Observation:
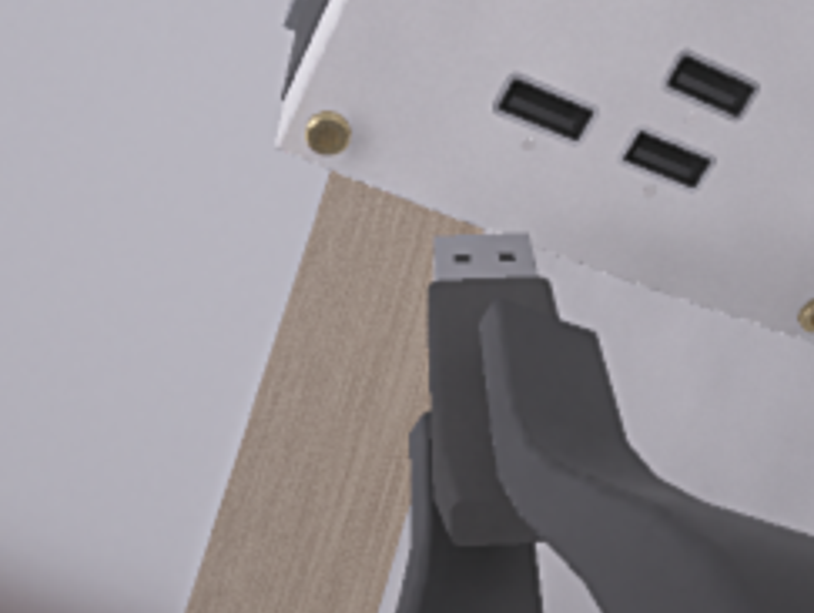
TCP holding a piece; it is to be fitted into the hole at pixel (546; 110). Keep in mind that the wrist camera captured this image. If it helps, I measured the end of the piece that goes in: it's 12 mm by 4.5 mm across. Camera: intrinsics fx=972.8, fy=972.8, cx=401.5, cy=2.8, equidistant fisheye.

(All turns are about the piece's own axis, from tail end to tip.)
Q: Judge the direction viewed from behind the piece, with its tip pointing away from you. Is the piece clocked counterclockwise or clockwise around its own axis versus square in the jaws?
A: Counterclockwise
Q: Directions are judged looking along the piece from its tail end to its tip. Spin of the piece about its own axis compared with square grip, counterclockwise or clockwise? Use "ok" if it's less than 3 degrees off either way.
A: Counterclockwise
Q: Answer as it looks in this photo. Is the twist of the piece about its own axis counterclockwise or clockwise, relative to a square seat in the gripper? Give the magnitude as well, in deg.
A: Counterclockwise, 26 degrees
